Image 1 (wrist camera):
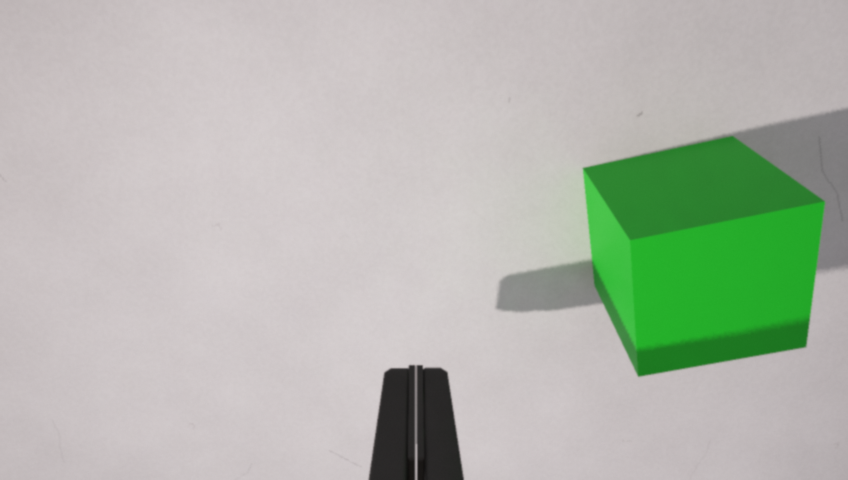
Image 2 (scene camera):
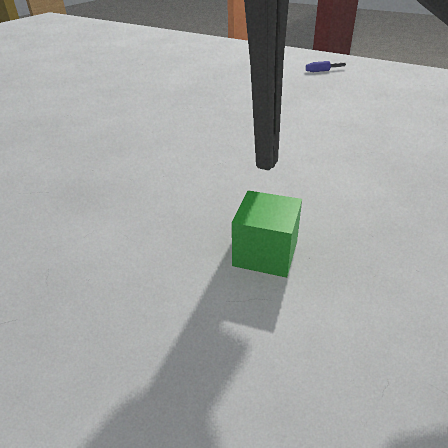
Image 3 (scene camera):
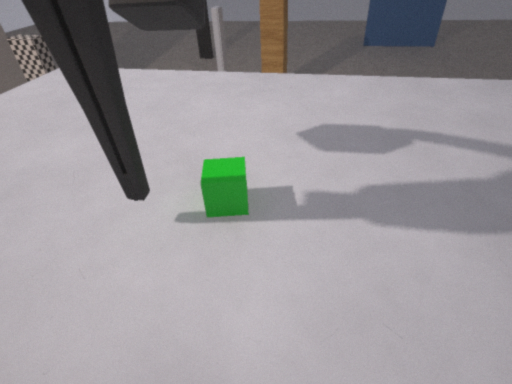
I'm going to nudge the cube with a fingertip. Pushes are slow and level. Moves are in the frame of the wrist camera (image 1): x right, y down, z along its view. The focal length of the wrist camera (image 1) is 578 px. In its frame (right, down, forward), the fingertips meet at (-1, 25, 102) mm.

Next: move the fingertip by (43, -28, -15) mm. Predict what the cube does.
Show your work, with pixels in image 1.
The push goes from (415, 381) to (701, 221).
In image 1, it goes mostly right.
The center of mass is at (687, 251). Projected to the push's height, it's at (703, 272).
The push's line passes above the center of mass.
Pushing right, above the center of mass, turns it clockwise.
Answer: It slides, and turns clockwise by about 35° (seen from above).
